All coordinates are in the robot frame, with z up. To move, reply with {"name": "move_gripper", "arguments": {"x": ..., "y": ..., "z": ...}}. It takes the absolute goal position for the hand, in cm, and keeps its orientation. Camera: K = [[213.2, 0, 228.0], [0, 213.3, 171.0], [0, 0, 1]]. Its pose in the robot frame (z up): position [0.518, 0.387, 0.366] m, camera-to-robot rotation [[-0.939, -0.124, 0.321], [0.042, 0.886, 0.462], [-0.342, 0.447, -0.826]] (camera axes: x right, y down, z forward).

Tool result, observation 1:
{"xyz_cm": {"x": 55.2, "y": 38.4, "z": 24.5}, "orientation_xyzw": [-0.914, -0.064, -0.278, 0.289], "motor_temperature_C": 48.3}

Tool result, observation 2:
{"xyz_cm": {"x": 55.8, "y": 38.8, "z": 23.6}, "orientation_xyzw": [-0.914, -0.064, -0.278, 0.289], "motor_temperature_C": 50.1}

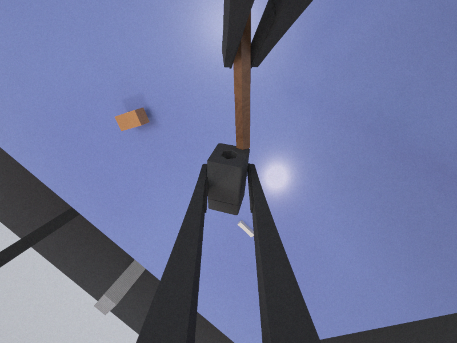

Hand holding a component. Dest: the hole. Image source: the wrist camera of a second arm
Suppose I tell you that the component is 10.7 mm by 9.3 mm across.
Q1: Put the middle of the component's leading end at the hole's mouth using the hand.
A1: {"name": "move_gripper", "arguments": {"x": 56.4, "y": 38.9, "z": 24.8}}
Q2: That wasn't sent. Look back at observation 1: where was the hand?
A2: {"x": 55.2, "y": 38.4, "z": 24.5}
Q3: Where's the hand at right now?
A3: {"x": 55.8, "y": 38.8, "z": 23.6}
